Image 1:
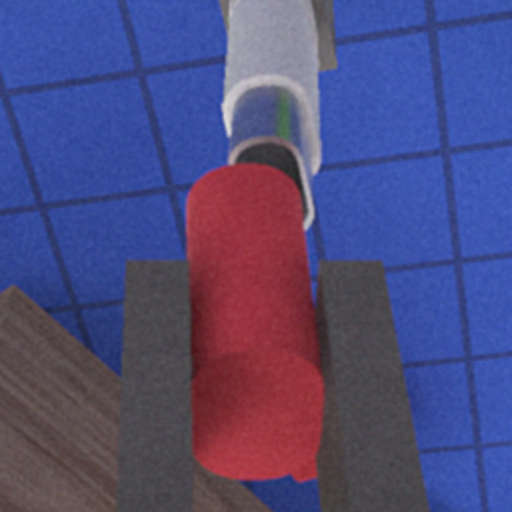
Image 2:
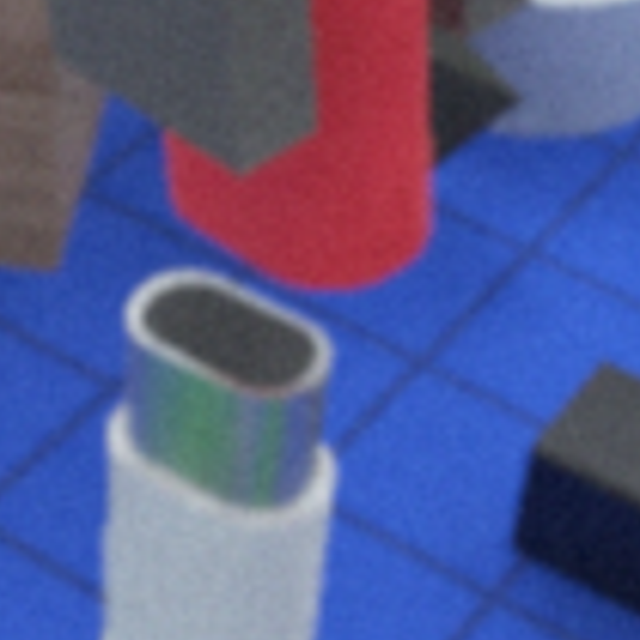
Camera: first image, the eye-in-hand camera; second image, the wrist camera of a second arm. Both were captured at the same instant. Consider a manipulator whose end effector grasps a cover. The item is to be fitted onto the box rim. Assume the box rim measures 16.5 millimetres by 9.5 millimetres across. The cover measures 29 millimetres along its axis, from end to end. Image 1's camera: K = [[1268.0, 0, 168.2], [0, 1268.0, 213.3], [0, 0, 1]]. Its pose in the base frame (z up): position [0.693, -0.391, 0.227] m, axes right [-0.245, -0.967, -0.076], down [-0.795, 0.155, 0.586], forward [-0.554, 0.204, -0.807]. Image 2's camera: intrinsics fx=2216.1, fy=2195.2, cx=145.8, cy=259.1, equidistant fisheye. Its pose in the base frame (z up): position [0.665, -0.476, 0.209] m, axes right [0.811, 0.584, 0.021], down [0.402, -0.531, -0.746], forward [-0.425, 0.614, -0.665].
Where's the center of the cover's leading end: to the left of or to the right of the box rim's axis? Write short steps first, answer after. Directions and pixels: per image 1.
Leading end at (243, 228), box rim at (271, 189)
Gap along the axis ≈ 12.8 mm
Pushed straight on, it lands at (246, 169)
Its miss has a component of 25.9 px to the left
Scale that way ≈ 7.78 px/mm
Offset = 25.9 / 7.78 = 3.3 mm
So: Left
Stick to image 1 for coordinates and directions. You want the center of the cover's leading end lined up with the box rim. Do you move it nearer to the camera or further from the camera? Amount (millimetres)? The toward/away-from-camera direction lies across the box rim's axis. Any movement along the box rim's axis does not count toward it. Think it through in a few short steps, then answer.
Image 1: leading end at (243, 228), box rim at (271, 189)
Image 2: leading end at (298, 209), box rim at (228, 333)
Let g be the gap along the axis, d the offset away from image 1's camera, and s the offset to the right in image 1
s ≈ -3.3 mm
In image 1 it looks 4.8 mm out along the axis: 0.57 g + 0.82 d + 0.01 s = 4.8
In image 2 it looks 4.5 mm across the axis (right is positive): -0.71 d - 0.71 s = 4.5
Solving: g = 12.8 mm, d = -3.0 mm
So: 3.0 mm further
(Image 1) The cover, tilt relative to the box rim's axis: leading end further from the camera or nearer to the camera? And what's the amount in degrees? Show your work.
If it were straight, the cover would be seen about 37° from end-on
It's seen about 42° from end-on
Its tail end leans 42 - 37 = 5° further from the camera, so its leading end points nearer to the camera
So: 5 degrees nearer
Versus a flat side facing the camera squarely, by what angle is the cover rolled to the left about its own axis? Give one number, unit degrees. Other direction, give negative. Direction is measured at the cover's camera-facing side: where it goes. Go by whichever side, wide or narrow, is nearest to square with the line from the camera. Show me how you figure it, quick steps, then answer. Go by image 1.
Across its leading end, its midline runs from (187, 230) to (299, 227)
Square to the camera, that would run from (187, 232) to (299, 225)
So it's rolled about 3° to the right
So: -3
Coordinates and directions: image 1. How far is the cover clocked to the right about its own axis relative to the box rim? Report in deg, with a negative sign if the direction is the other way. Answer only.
13
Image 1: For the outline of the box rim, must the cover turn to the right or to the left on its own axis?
Left
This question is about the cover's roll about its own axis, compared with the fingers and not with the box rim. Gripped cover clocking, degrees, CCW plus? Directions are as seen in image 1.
+2°
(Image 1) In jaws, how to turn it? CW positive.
+2°
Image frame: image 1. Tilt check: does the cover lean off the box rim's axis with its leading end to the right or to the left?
Left
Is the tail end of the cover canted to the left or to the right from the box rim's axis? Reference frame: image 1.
Right
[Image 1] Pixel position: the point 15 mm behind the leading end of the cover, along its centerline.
(249, 318)
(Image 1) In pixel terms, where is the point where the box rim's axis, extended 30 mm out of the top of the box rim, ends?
(268, 344)
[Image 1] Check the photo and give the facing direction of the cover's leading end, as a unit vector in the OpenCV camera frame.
[0.00, -0.65, 0.76]
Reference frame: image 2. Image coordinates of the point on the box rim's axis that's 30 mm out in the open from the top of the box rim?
(248, 16)
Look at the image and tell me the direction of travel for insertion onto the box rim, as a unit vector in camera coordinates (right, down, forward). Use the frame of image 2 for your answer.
[-0.02, 0.75, 0.67]
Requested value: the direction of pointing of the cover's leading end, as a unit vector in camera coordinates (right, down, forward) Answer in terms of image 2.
[0.09, 0.75, 0.65]
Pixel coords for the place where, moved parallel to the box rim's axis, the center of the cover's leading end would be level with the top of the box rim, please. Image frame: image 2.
(287, 335)
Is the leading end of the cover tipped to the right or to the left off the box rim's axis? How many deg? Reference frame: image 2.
6 degrees right
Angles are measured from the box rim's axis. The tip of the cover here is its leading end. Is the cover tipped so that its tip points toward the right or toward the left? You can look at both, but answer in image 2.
Its tip points toward the right.
